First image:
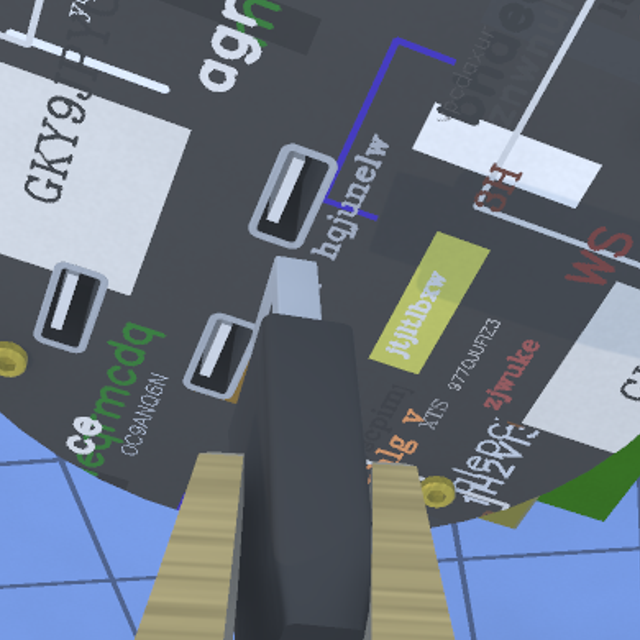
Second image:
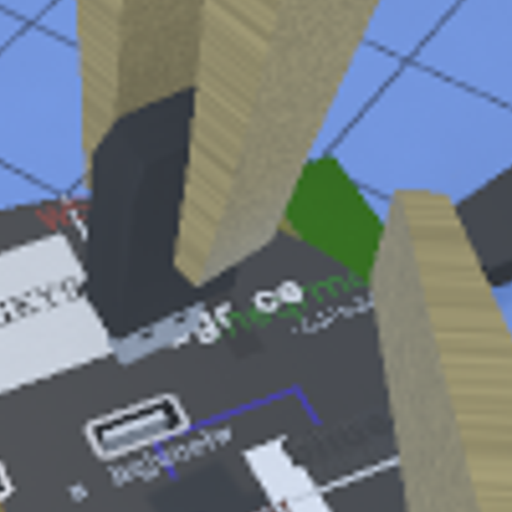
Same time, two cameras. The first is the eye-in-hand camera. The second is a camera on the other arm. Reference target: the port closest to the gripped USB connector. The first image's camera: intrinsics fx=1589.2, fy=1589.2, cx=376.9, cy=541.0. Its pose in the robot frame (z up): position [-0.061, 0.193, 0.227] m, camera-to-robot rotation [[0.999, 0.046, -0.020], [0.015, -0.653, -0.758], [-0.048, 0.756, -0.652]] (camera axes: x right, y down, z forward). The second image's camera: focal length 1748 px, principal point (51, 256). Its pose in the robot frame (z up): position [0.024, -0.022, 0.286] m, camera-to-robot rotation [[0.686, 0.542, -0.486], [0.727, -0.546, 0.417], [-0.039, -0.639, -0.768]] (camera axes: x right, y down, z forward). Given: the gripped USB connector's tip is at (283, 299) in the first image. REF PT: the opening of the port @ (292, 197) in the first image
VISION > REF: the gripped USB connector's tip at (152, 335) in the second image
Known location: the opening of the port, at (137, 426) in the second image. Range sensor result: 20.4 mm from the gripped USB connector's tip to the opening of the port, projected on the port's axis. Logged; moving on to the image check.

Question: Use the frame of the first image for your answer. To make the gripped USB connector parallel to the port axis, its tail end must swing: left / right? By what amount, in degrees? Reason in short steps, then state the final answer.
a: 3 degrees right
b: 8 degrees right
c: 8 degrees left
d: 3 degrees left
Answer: Tip at (283, 299)
30 mm back along its center line: (297, 515)
If it were straight, that would be at (256, 507)
The difference has a component of 41.8 px right
At about 10.55 px/mm, that's 41.8 / 10.55 = 4.0 mm
Its tail end leans asin(4.0 / 30) = 8° that way, so its tip points left
Final answer: c
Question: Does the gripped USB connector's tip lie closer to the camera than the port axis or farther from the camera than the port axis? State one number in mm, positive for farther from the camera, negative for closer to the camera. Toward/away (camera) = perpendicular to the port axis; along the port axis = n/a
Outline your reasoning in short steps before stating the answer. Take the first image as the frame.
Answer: The first image: tip at (283, 299), port at (292, 197)
The second image: tip at (152, 335), port at (137, 426)
Let g be the gap along the axis, d the offset away from the first image's camera, and s the offset to the right in the first image
s ≈ 0.5 mm
In the first image it looks 10.7 mm out along the axis: 0.61 g + 0.79 d = 10.7
In the second image it looks 12.2 mm out along the axis: 0.56 g - 0.5 d - 0.66 s = 12.2
Solving: g = 20.4 mm, d = -2.2 mm
Final answer: -2.2
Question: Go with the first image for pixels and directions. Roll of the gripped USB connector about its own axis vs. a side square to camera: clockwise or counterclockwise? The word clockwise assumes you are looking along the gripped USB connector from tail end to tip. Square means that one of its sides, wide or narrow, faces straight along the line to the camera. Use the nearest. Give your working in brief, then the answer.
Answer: Across its tip, its midline runs from (262, 296) to (303, 302)
Square to the camera, that would run from (262, 300) to (304, 298)
So it's rolled about 16° clockwise
Final answer: Clockwise
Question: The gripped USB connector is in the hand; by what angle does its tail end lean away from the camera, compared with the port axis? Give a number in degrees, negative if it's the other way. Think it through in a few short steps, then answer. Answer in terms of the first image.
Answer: If it were straight, the gripped USB connector would be seen about 41° from end-on
It's seen about 43° from end-on
Its tail end leans 43 - 41 = 2° farther from the camera, so its tip points closer to the camera
Final answer: 2
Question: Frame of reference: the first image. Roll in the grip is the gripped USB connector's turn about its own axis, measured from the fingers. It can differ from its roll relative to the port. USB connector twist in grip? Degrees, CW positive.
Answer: +12°
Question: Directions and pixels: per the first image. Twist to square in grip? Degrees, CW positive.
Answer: -12°
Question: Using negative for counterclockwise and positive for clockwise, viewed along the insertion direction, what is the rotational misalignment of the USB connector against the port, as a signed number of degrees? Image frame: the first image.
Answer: -6°
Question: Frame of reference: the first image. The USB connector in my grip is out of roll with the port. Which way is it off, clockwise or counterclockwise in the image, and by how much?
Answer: Counterclockwise, by 6°.
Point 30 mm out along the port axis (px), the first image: (268, 375)
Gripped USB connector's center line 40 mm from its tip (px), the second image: (176, 161)
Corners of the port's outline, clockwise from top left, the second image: (90, 428), (169, 399), (183, 425), (104, 454)
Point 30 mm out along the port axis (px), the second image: (136, 296)
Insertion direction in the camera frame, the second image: [0.04, 0.64, 0.77]
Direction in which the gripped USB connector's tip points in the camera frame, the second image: [-0.02, 0.54, 0.84]
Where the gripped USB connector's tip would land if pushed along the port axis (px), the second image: (151, 421)
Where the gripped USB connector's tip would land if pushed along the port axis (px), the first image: (298, 183)
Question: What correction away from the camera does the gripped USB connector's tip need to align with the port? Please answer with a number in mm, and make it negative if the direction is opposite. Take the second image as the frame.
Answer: -0.9
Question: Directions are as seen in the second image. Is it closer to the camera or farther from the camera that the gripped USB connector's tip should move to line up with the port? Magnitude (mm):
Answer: Closer, 0.9 mm
